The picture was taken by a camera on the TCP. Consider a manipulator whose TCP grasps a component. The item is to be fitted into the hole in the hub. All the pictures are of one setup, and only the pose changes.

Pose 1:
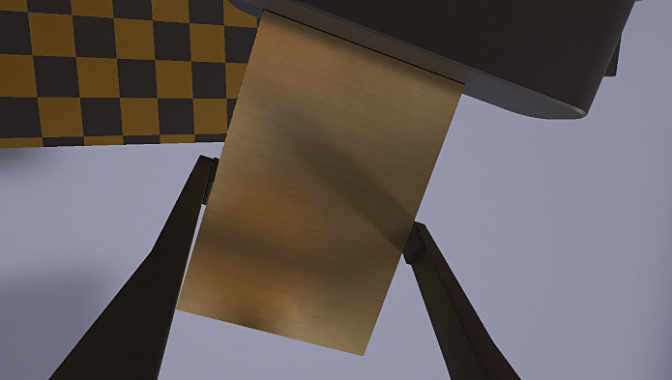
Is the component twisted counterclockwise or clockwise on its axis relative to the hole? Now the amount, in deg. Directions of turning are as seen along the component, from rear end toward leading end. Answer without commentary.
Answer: 0°
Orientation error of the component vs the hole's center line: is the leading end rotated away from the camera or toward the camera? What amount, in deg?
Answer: 0°
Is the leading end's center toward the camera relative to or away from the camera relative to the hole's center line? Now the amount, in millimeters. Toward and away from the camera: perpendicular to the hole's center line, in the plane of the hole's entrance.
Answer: 0.0 mm
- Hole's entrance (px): [367, 48]

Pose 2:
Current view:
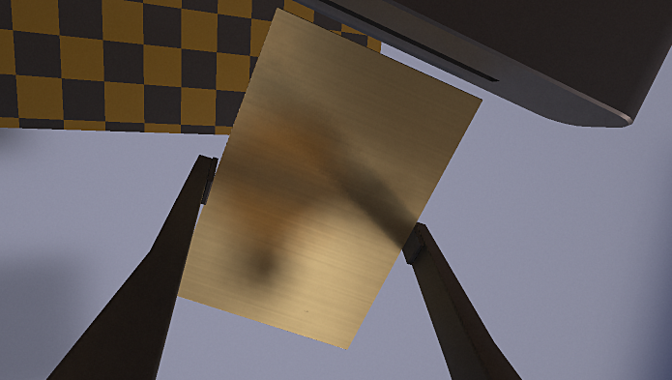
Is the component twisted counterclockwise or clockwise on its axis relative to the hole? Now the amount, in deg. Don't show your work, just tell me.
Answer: Counterclockwise, 2°
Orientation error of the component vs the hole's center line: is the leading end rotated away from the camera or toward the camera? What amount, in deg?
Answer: Toward, 10°
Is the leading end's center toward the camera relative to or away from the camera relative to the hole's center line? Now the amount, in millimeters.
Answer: Away, 9.6 mm
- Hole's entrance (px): [393, 33]

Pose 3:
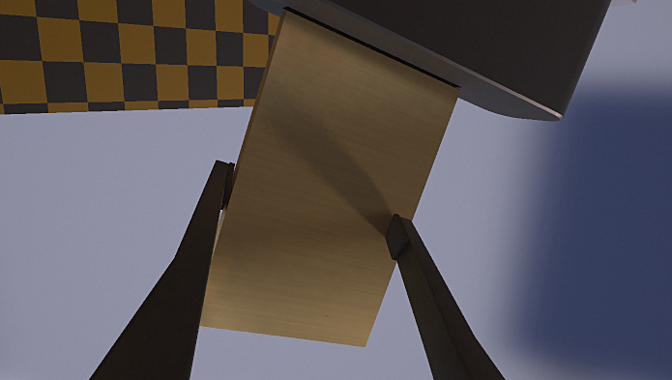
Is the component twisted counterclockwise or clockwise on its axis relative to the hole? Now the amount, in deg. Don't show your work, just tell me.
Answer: 0°
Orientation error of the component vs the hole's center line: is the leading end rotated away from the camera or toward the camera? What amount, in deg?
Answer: 0°
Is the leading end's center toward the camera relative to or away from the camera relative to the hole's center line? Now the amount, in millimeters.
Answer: 0.0 mm
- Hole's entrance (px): [379, 51]

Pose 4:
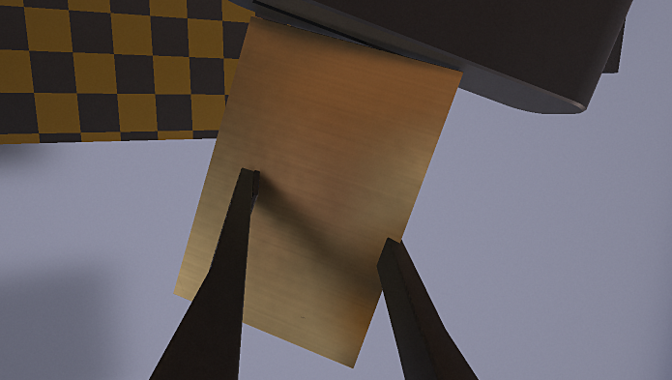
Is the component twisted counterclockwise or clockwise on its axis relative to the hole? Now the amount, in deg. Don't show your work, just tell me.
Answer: Counterclockwise, 23°
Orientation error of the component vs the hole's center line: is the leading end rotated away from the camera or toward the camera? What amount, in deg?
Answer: Toward, 1°
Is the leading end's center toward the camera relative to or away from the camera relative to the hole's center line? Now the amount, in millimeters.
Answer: Away, 2.1 mm
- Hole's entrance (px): [360, 41]

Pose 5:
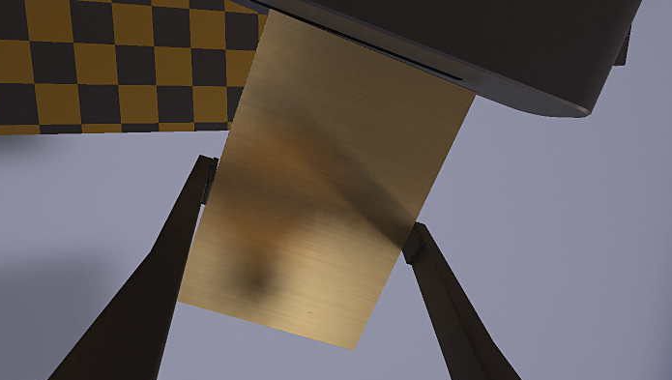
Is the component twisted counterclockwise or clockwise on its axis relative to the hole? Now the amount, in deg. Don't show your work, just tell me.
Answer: 0°
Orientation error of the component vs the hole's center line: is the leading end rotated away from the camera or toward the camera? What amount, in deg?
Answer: Toward, 6°
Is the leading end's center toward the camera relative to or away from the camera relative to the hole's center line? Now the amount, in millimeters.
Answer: Away, 1.3 mm
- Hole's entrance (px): [360, 41]
